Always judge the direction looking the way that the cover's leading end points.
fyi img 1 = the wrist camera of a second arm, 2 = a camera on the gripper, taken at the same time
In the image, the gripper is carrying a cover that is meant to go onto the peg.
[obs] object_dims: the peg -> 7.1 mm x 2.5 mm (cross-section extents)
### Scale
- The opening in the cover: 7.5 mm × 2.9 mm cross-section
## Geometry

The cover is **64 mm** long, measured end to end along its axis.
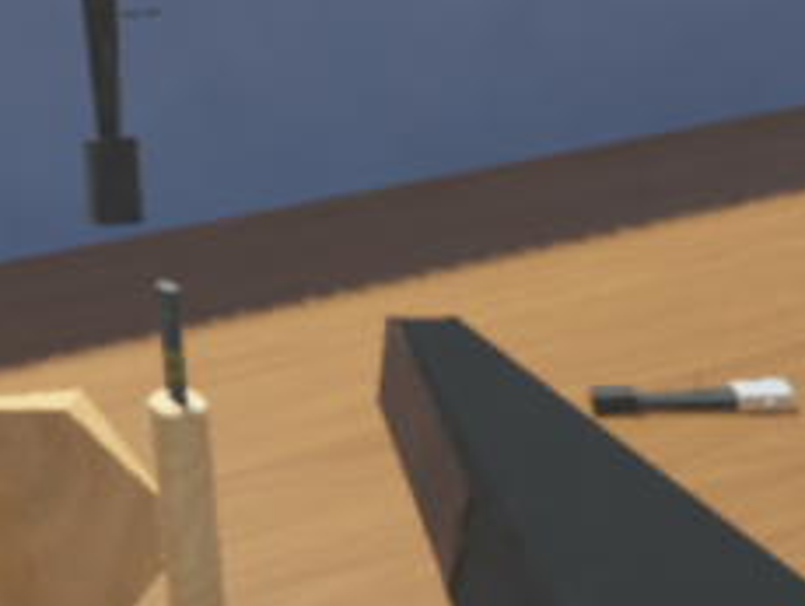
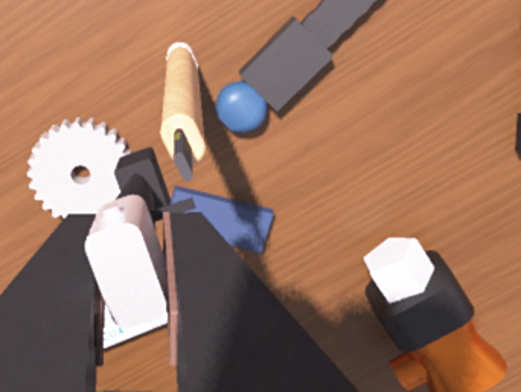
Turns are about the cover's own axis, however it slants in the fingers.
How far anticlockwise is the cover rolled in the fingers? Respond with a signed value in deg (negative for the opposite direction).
18.7
